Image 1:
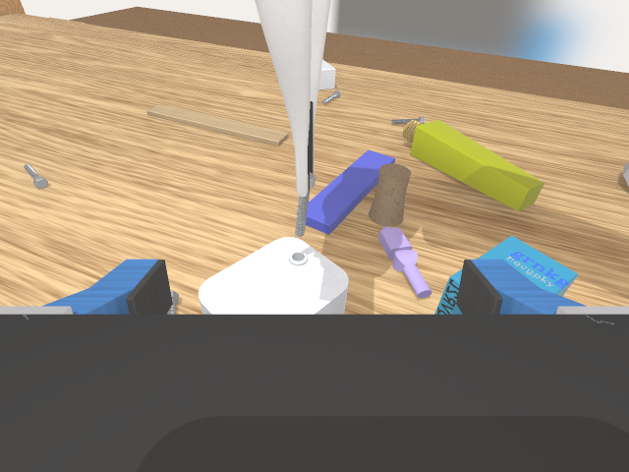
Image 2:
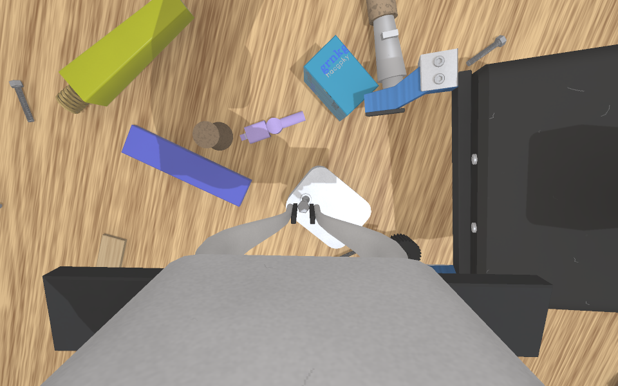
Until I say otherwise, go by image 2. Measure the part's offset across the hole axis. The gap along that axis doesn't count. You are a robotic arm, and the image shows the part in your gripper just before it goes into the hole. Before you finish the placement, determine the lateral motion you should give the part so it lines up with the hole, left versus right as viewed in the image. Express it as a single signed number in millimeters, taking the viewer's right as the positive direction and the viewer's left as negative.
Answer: +1 mm
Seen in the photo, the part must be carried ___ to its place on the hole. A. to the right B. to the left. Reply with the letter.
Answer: A
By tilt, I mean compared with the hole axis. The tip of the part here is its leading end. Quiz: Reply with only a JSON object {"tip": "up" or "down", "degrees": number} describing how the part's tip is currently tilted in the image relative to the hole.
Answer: {"tip": "down", "degrees": 5}
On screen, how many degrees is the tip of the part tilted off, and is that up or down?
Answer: 5°, down
